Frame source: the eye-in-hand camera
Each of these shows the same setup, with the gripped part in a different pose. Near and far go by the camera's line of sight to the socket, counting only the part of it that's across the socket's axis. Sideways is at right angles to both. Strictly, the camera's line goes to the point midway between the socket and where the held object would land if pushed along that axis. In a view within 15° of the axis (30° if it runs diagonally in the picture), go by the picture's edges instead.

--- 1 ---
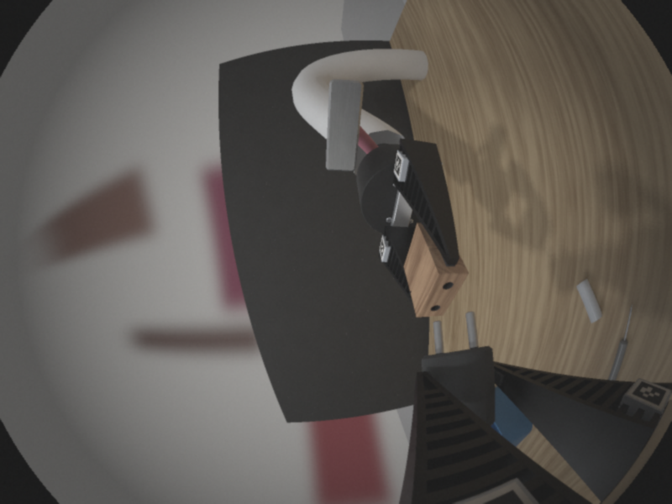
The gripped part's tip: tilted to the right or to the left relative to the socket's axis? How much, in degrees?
right, 11°

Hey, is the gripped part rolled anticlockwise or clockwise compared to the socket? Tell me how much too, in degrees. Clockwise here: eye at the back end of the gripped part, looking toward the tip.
clockwise, 29°

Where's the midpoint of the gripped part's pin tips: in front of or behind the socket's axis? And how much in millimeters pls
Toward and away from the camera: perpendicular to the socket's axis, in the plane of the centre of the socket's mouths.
in front, 3.4 mm

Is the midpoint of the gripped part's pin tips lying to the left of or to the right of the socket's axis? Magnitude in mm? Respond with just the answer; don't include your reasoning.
right, 2.4 mm

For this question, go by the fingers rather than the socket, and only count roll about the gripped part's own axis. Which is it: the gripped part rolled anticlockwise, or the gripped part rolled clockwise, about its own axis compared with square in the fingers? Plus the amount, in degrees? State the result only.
clockwise, 29°

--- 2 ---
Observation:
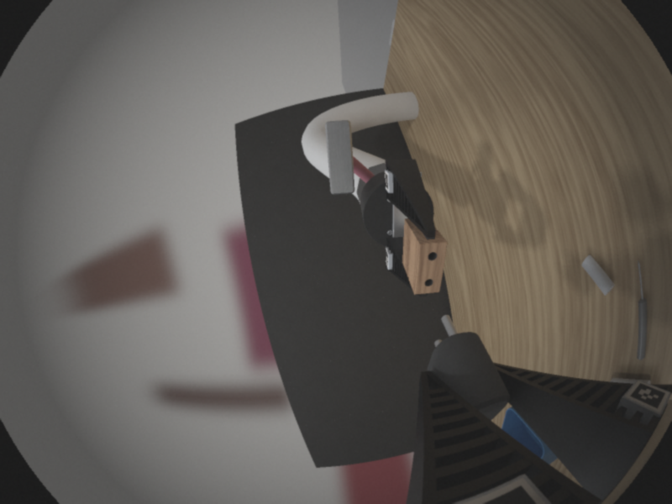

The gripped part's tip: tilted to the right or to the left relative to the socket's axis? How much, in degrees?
left, 2°

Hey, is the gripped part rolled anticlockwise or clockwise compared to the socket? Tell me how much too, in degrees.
0°

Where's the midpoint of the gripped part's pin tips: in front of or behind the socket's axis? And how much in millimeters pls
behind, 12.9 mm

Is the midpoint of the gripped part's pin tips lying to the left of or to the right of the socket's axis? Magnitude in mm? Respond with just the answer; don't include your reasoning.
left, 8.5 mm

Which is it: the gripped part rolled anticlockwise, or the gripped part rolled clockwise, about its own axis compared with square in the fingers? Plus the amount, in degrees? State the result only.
anticlockwise, 7°

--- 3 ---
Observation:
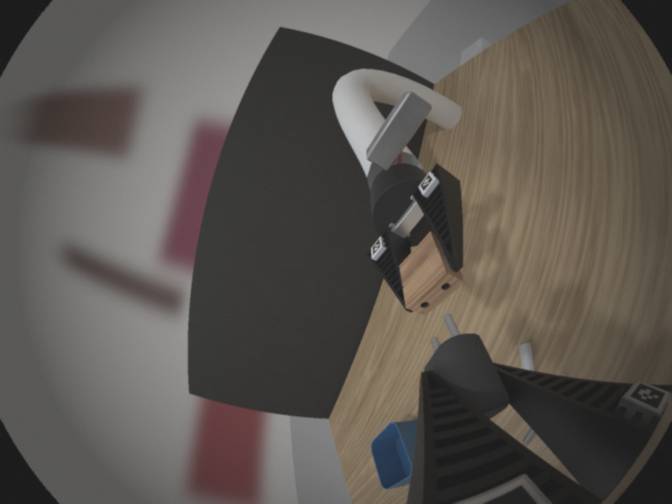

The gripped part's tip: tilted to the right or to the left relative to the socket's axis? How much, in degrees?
left, 9°

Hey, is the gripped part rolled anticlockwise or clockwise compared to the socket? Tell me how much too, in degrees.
anticlockwise, 24°

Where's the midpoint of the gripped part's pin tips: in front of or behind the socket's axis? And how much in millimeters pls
in front, 5.1 mm

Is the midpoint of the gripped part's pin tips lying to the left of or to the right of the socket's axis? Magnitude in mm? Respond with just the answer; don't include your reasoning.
left, 1.4 mm

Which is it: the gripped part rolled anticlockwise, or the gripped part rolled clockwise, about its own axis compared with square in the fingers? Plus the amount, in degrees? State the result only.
clockwise, 2°

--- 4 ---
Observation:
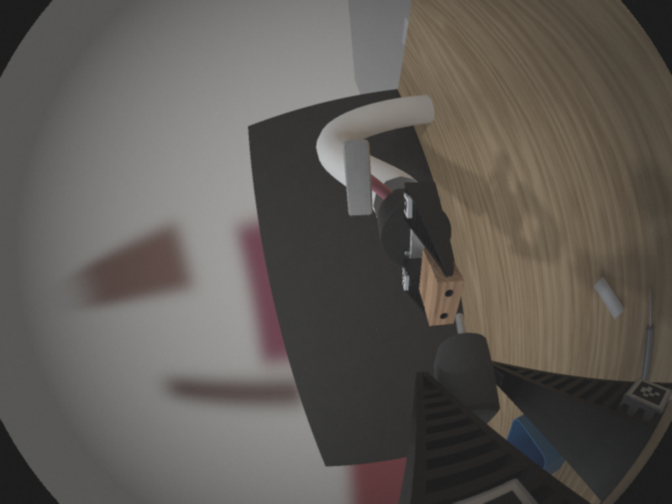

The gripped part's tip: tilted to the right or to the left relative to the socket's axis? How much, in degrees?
right, 8°

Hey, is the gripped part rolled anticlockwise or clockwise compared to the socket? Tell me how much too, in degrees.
anticlockwise, 2°

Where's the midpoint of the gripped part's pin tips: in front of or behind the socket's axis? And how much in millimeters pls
in front, 5.7 mm

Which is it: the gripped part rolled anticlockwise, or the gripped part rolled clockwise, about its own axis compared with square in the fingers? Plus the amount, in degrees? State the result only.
anticlockwise, 11°

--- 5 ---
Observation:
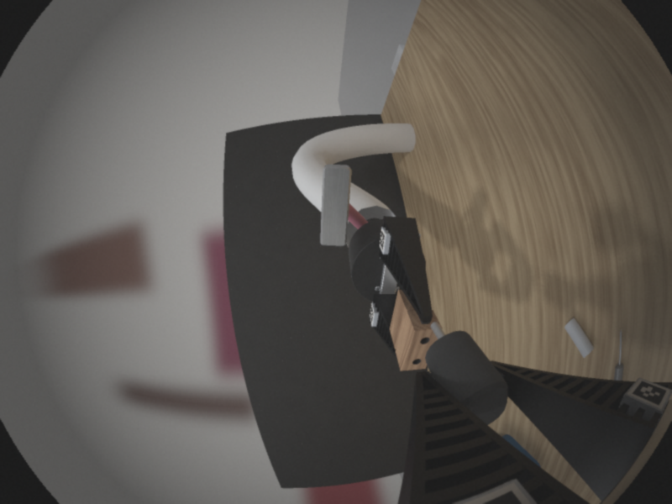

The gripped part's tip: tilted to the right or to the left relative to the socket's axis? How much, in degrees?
left, 4°

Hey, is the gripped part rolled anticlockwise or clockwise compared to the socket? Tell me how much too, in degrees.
anticlockwise, 30°

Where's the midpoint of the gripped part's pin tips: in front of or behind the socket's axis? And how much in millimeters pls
in front, 12.5 mm

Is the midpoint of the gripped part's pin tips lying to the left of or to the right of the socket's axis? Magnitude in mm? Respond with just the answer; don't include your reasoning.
right, 12.5 mm

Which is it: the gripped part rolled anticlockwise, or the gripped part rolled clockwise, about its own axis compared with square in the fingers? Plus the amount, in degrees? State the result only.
anticlockwise, 30°

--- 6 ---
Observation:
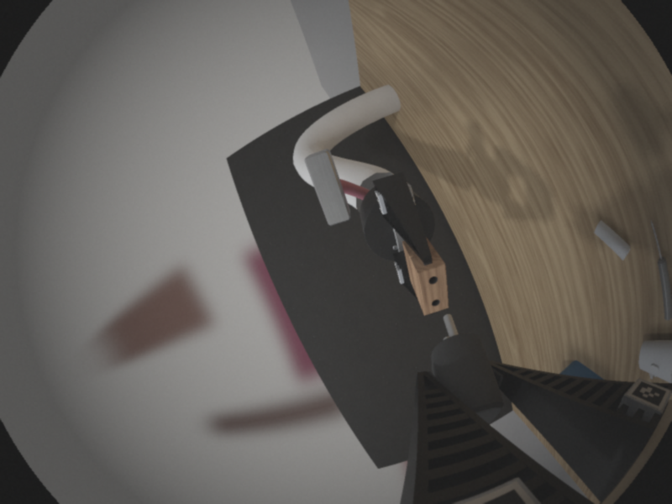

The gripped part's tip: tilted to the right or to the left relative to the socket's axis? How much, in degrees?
right, 4°

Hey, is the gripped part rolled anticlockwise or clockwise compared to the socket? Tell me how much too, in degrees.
clockwise, 1°

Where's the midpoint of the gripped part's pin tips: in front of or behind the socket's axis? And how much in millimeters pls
behind, 0.2 mm

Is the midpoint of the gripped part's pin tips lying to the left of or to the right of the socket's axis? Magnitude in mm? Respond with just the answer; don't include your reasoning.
left, 2.3 mm

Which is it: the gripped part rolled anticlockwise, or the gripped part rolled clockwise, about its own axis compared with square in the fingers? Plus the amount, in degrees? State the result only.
anticlockwise, 20°

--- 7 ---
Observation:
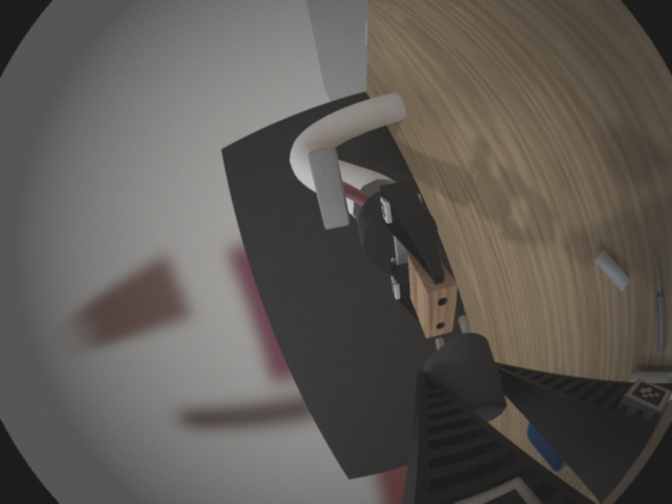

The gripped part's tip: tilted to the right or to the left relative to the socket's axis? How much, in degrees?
right, 9°

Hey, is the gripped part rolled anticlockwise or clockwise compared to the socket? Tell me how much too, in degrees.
clockwise, 37°

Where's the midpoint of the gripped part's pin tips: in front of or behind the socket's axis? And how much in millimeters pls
behind, 2.0 mm

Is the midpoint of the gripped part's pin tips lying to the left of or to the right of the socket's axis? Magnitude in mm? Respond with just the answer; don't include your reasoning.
right, 0.6 mm

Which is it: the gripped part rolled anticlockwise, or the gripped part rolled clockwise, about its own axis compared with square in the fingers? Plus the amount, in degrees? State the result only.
clockwise, 22°

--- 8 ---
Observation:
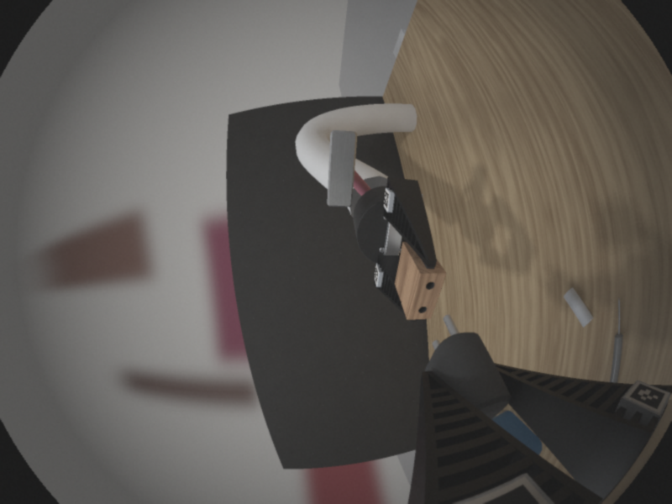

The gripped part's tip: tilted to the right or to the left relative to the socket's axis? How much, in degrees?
0°

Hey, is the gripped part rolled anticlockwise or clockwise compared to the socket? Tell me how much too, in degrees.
0°

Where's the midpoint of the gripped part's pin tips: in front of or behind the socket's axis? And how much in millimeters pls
0.0 mm

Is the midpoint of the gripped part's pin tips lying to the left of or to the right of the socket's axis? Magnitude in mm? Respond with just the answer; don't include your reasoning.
0.0 mm

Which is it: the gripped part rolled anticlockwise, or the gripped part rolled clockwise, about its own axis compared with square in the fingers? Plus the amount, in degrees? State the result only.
0°
